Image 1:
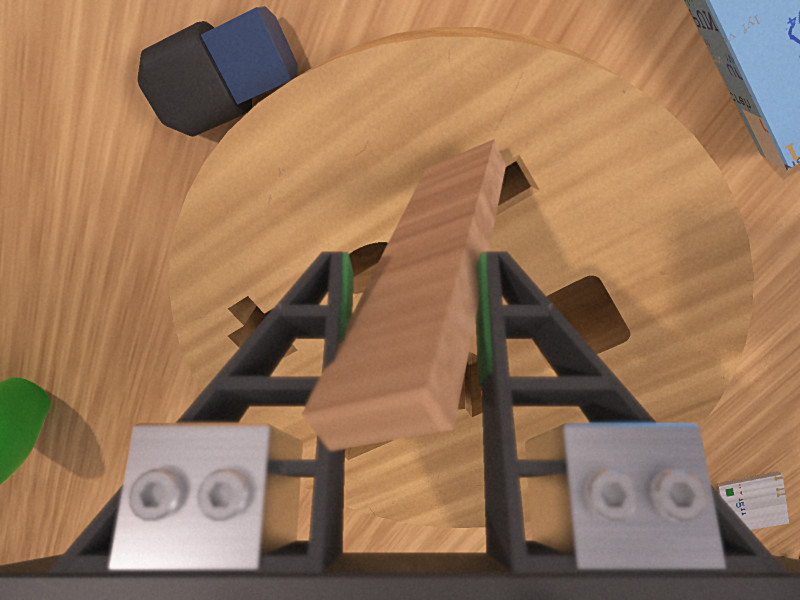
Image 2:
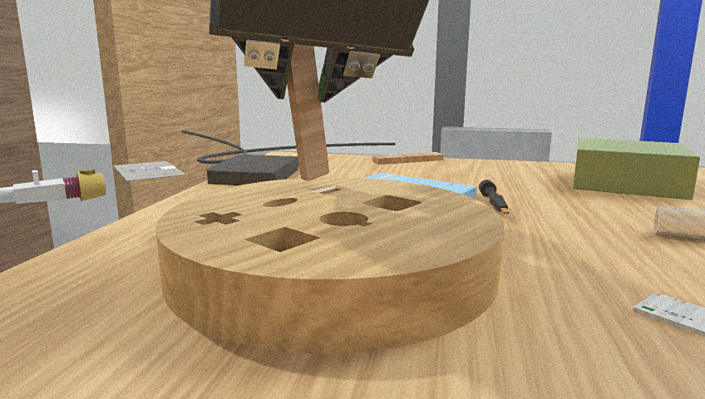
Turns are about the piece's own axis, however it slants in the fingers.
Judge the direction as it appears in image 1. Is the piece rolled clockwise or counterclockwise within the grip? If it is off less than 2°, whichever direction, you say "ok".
counterclockwise
